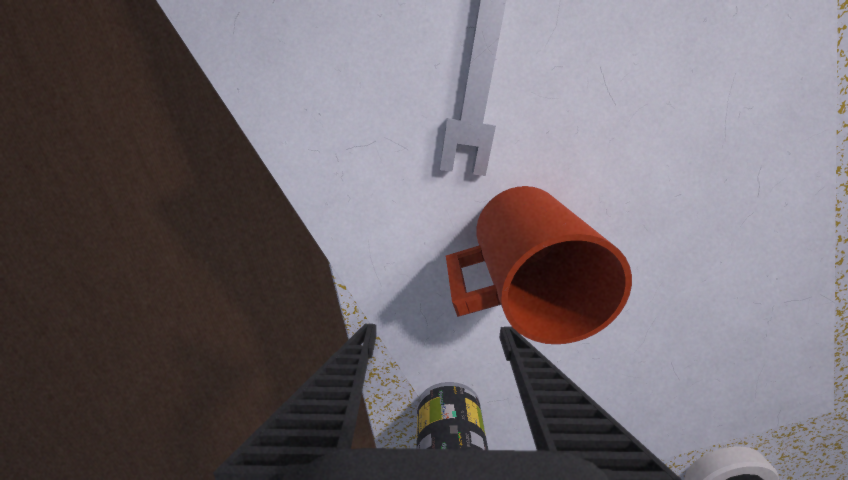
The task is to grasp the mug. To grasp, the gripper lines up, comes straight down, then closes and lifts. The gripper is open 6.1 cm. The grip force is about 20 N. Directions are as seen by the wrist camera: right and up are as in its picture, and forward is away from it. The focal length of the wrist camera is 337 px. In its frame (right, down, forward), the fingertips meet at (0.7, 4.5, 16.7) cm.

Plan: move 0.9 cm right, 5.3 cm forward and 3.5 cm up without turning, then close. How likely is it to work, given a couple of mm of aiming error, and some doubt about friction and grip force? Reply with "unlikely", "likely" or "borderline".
borderline

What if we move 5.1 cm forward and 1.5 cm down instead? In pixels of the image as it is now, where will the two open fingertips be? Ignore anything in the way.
(387, 332) and (482, 333)

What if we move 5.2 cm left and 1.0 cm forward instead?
(280, 324) and (397, 326)
